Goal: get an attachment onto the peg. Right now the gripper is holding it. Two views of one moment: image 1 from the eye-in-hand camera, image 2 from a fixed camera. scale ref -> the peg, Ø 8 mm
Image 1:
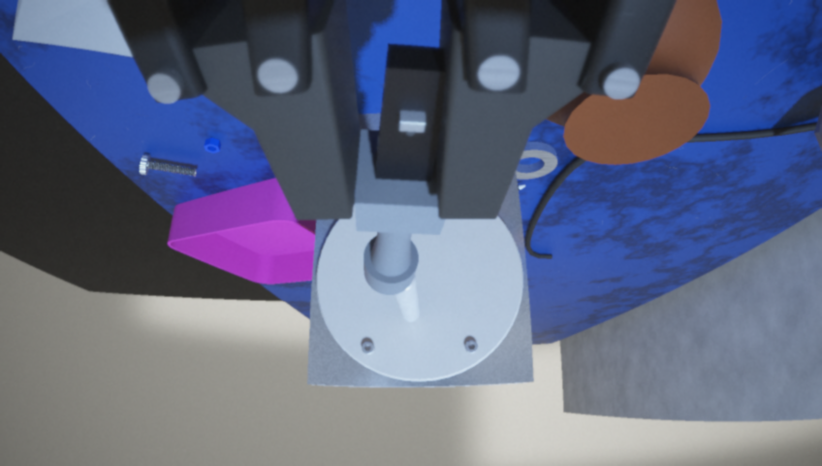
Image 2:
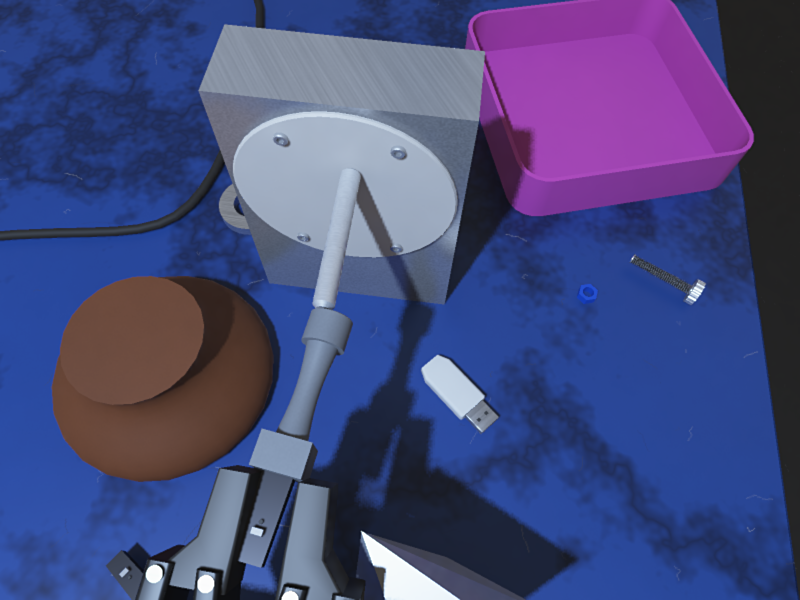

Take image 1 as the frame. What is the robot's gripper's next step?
Tilt the attachment's back end 8° left, pivoting on its leading end. Move the attachment 3.2 mm right and 2.2 mm closer to the camera. Then push it straight on.
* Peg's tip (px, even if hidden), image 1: (402, 276)
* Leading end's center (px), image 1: (389, 270)
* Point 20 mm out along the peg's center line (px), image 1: (397, 256)
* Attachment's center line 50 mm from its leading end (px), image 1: (401, 182)
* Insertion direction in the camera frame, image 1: [0.04, 0.36, 0.93]
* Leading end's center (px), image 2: (332, 317)
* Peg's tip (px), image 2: (322, 309)
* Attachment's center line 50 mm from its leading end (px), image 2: (285, 457)
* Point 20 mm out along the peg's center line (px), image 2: (311, 362)
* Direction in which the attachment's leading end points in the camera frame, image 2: [0.26, -0.89, 0.38]
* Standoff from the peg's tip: 2.1 mm
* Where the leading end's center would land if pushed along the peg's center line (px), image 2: (333, 312)
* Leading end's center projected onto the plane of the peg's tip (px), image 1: (389, 272)
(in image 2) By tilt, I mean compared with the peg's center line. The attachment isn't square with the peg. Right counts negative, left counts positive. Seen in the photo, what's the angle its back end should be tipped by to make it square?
-7°
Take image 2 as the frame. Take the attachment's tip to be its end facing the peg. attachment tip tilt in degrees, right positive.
7
